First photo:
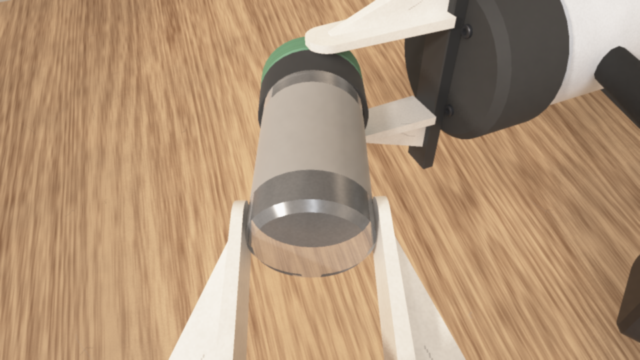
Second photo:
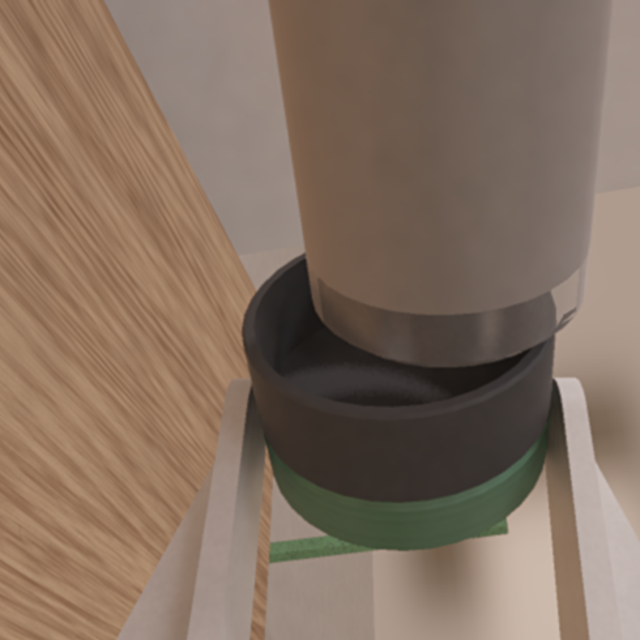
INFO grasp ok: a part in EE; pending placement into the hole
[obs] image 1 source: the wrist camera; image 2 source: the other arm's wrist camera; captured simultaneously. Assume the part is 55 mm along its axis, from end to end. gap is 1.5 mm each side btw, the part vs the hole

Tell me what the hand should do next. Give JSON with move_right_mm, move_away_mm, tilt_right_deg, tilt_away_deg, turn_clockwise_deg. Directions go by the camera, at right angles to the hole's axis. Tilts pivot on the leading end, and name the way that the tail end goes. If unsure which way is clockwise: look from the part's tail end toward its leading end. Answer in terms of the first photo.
{"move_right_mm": 0.0, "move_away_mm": 6.1, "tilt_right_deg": 2, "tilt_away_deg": 0, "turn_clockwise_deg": 0}
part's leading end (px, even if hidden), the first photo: (313, 108)
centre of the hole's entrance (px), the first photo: (313, 120)
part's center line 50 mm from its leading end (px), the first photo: (310, 232)
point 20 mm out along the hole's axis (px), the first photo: (315, 160)
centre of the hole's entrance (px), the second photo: (398, 308)
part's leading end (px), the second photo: (447, 294)
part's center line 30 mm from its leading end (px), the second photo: (440, 37)
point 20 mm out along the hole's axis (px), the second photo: (386, 155)
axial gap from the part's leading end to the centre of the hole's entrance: 2 mm
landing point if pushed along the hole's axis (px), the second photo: (448, 306)
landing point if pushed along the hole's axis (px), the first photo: (313, 105)
